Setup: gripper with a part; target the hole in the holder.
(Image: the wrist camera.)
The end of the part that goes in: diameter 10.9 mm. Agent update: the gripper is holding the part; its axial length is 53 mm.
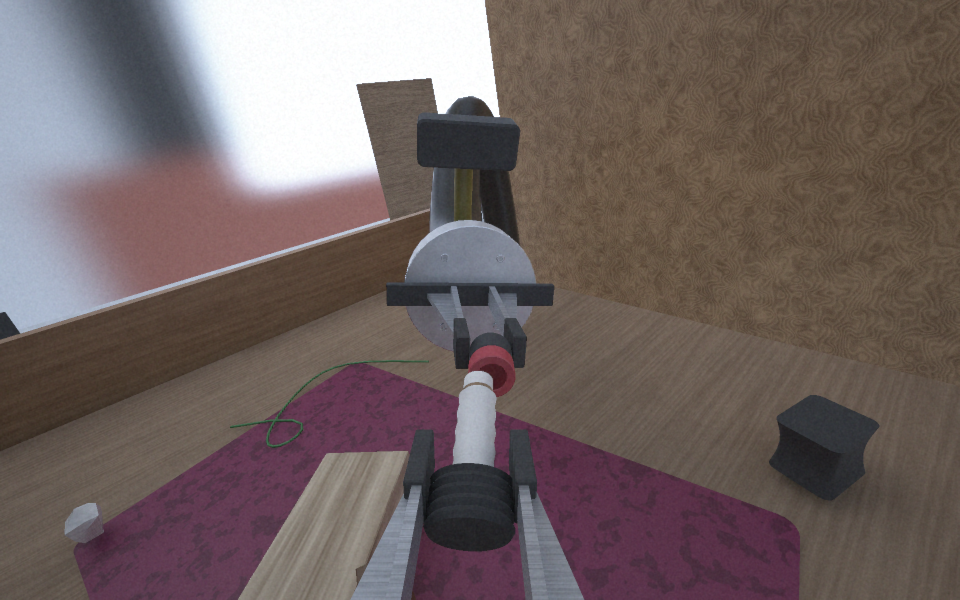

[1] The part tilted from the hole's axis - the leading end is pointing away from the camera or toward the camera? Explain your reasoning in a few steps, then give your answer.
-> If it were straight, the part would be seen about 30° from end-on
It's seen about 52° from end-on
Its back end leans 52 - 30 = 22° away from the camera, so its leading end points toward the camera
=> Toward
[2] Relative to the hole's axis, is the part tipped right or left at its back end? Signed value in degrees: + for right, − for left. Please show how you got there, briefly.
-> Leading end at [478, 379]
50 mm back along its center line: [469, 523]
If it were straight, that would be at [478, 478]
The difference has a component of 11.0 px left
At about 3.73 px/mm, that's 11.0 / 3.73 = 2.9 mm
Its back end leans asin(2.9 / 50) = 3° that way, so its leading end points right
=> -3
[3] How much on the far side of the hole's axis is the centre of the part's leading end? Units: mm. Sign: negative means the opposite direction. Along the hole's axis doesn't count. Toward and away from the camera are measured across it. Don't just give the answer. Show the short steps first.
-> Leading end at [478, 379], hole at [491, 377]
Gap along the axis ≈ 2.1 mm
Pushed straight in, it lands at [478, 377]
Its miss has a component of 0.8 px toward the camera
Scale that way ≈ 2.32 px/mm
Offset = 0.8 / 2.32 = 0.3 mm
=> -0.3
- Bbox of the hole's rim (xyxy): [477, 364, 506, 390]
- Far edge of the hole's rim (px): [492, 390]
